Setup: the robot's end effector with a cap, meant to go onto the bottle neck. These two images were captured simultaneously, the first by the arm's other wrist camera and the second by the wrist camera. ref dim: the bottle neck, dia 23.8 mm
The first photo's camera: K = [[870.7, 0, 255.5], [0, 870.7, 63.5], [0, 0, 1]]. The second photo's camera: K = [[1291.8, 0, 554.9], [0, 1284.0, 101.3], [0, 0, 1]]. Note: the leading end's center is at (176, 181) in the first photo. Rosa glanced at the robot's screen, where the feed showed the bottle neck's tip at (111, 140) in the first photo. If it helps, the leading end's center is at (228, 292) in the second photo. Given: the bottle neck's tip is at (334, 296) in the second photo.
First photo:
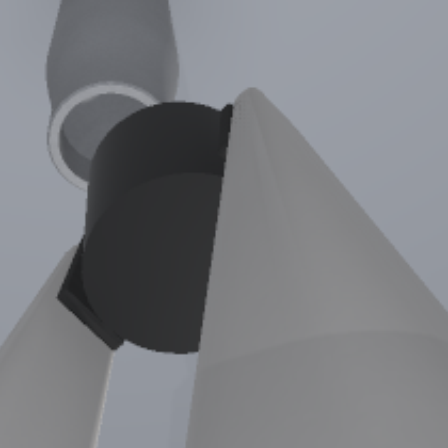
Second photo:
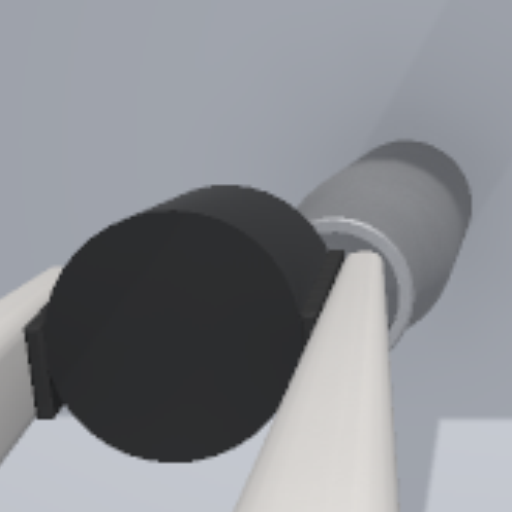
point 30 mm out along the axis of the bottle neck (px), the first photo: (108, 220)
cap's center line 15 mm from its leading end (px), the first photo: (182, 227)
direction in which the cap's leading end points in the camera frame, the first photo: [-0.14, -0.33, 0.93]
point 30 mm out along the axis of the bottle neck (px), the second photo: (297, 342)
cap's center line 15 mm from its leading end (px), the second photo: (198, 316)
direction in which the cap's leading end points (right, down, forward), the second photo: [-0.01, -0.05, 1.00]
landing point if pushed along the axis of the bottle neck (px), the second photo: (265, 262)
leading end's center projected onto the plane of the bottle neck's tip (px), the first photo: (169, 125)
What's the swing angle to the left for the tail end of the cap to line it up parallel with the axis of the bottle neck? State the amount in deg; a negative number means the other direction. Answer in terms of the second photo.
0
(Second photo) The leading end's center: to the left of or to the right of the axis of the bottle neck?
left
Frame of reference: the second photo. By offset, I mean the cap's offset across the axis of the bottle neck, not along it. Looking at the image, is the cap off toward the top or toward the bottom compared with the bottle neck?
It's off toward the top of the image.
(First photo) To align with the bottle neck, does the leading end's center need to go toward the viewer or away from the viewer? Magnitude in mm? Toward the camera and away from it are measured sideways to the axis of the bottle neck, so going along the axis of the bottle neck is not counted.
away, 2.6 mm
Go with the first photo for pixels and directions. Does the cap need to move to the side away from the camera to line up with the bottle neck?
Yes
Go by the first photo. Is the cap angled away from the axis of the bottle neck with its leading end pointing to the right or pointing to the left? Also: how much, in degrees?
0°
